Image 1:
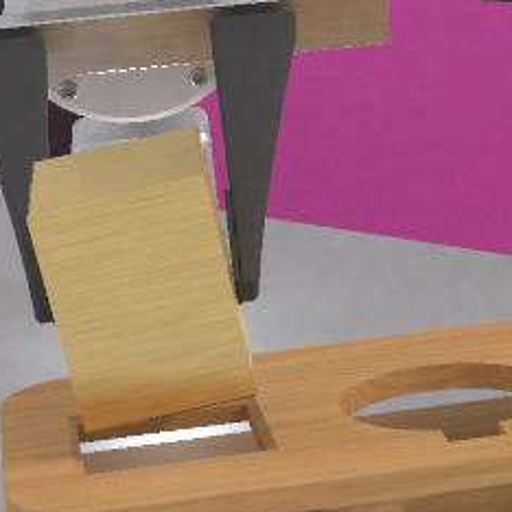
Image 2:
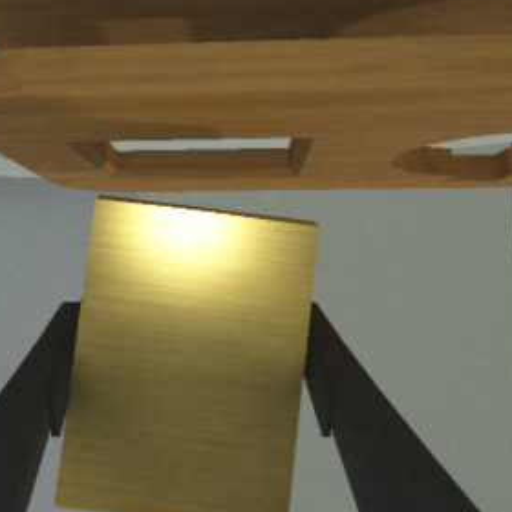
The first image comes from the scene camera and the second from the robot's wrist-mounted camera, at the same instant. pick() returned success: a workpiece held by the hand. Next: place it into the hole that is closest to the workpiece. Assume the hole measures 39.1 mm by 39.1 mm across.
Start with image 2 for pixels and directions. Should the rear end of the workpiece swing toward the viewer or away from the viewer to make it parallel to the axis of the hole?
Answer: toward
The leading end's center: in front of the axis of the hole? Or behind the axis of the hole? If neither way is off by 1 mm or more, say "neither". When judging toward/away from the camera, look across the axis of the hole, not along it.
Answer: in front
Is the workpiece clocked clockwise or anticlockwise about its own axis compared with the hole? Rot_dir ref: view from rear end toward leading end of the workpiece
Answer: clockwise
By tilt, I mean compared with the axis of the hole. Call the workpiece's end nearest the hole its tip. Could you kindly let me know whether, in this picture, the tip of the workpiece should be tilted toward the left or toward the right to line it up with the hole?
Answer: The tip should be tilted toward the left.
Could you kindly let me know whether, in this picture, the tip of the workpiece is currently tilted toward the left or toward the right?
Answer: The tip is tilted toward the right.
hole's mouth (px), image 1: x=168, y=431
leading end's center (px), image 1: x=170, y=382
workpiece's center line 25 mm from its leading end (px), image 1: x=143, y=279
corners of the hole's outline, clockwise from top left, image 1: x=75, y=417, x=245, y=395, x=267, y=447, x=84, y=471
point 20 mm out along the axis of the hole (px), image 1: x=158, y=345
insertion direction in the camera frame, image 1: [0.09, 0.95, 0.31]
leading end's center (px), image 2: x=204, y=208
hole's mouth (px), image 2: x=196, y=161
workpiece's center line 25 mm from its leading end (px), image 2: x=188, y=340
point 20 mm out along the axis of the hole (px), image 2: x=196, y=262
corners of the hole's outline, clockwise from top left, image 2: x=78, y=144, x=302, y=140, x=289, y=175, x=116, y=178
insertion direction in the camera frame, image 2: [0.00, -0.98, 0.20]
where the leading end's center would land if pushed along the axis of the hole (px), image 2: x=204, y=157
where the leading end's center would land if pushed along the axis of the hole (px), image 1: x=174, y=424
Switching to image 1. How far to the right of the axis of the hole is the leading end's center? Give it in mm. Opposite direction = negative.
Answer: 2
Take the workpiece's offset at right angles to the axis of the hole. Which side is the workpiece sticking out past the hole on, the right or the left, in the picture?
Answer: right
